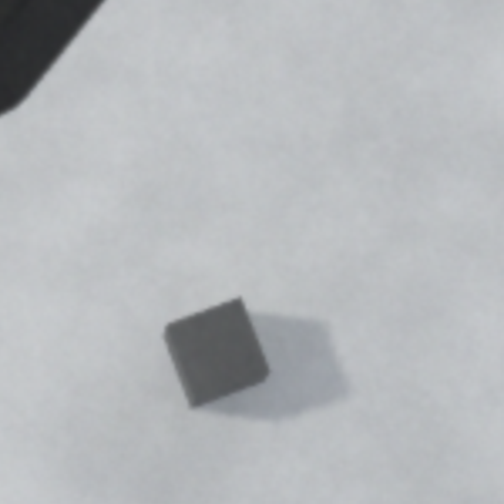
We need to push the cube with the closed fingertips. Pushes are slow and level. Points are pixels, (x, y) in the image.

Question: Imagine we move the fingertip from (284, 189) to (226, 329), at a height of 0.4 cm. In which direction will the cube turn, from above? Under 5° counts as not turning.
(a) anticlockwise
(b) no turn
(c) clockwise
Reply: b

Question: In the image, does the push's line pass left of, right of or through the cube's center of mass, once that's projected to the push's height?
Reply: Through it

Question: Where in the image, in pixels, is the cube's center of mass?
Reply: (215, 353)
